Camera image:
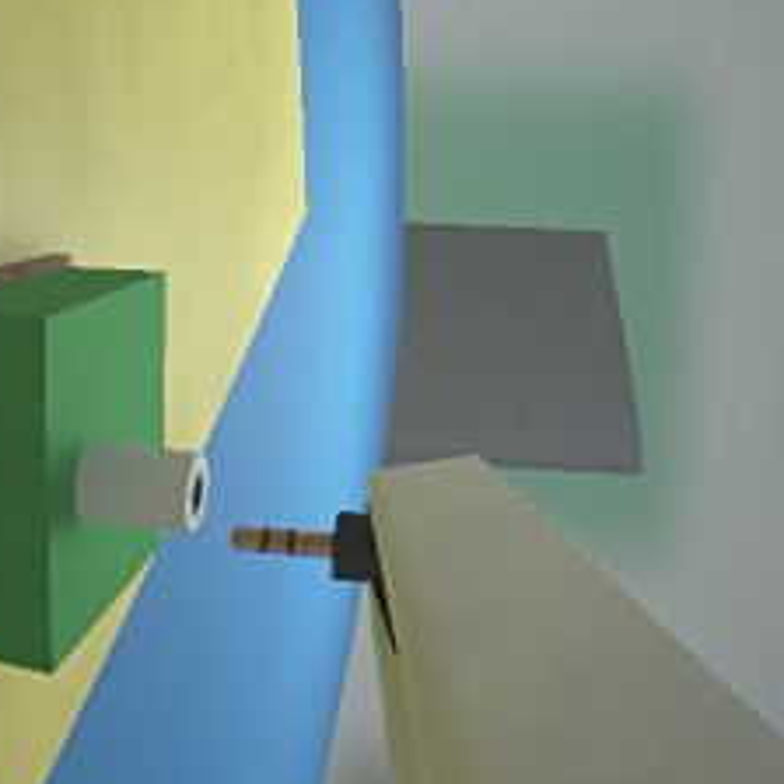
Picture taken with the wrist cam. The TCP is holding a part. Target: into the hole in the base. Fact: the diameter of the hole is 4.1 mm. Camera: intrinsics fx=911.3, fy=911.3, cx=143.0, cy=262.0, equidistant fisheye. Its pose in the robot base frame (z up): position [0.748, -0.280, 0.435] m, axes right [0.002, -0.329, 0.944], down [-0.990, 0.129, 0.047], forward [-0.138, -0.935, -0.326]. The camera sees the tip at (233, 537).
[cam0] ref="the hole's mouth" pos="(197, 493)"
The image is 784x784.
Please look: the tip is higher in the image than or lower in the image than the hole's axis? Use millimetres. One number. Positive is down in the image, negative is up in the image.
5
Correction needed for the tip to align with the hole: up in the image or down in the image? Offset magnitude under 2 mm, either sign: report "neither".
Up
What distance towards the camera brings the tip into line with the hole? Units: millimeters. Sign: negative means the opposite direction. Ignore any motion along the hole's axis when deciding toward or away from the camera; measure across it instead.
6
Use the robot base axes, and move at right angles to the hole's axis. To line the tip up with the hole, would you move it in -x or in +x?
+x
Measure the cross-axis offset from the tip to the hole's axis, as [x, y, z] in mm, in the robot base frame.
[7.2, 3.2, 0.0]
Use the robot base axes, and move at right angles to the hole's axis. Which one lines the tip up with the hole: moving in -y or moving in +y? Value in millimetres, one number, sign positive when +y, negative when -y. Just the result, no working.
3
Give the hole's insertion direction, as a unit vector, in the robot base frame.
[0.00, 0.00, -1.00]
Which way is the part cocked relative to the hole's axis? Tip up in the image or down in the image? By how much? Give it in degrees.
2 degrees down
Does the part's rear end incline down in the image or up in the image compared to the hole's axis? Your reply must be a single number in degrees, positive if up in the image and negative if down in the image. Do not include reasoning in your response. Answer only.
2
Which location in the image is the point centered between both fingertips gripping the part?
(421, 528)
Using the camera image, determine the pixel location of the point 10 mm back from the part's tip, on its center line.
(306, 543)
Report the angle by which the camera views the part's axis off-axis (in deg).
77
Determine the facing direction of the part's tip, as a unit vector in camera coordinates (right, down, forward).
[-0.94, -0.01, 0.34]
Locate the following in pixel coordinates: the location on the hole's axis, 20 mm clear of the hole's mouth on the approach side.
(350, 510)
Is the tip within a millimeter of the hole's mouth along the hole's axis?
No
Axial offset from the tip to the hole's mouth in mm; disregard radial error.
4 mm
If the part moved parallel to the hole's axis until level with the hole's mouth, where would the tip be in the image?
(202, 533)
